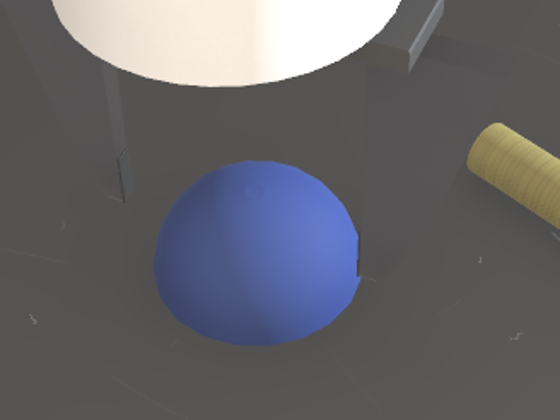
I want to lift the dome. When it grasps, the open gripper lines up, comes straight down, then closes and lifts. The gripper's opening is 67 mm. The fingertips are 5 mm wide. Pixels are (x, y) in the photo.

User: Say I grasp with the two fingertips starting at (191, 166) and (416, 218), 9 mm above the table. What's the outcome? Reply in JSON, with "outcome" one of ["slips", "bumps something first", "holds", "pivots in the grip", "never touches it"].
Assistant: {"outcome": "slips"}
